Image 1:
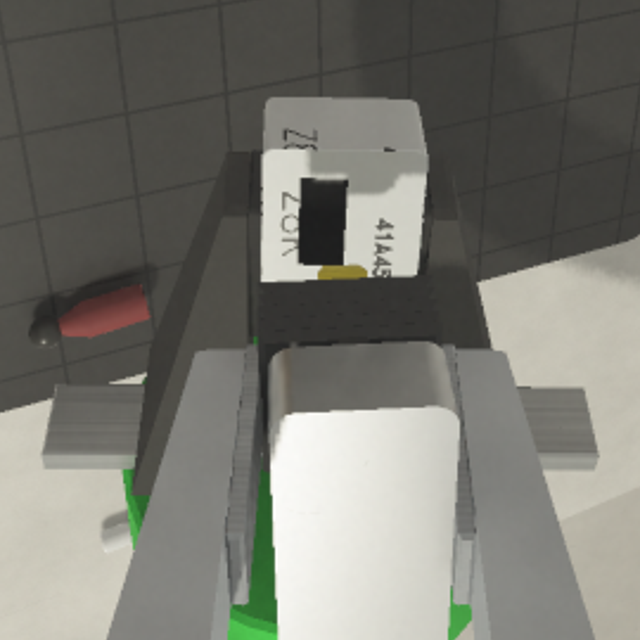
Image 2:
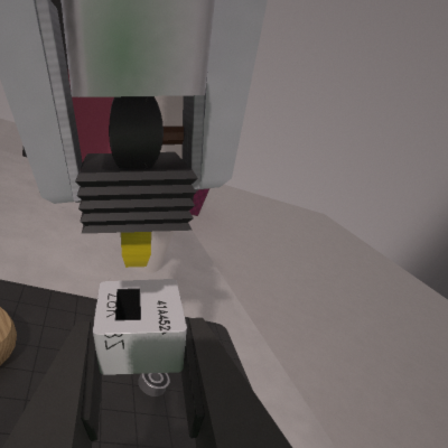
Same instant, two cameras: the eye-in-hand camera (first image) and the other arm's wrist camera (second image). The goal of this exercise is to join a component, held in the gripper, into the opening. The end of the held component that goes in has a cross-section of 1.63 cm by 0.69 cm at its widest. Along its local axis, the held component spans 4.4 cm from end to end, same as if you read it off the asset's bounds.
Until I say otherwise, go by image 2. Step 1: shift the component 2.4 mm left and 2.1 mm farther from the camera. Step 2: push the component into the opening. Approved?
Not yet. Roll the component 3° clockwise, as seen from its tail end. Then make that move, and slide it straight in.
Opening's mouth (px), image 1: (322, 222)
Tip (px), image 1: (340, 298)
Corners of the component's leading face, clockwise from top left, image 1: (322, 265), (358, 264), (358, 330), (323, 332)
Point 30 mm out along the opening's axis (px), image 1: (326, 353)
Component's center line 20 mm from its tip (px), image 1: (350, 394)
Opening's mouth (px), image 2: (128, 303)
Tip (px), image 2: (134, 256)
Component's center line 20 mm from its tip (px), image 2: (133, 172)
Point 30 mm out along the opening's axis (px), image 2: (121, 199)
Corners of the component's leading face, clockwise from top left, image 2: (124, 247), (142, 247), (146, 266), (125, 267)
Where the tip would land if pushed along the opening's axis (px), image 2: (136, 307)
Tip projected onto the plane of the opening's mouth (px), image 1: (337, 233)
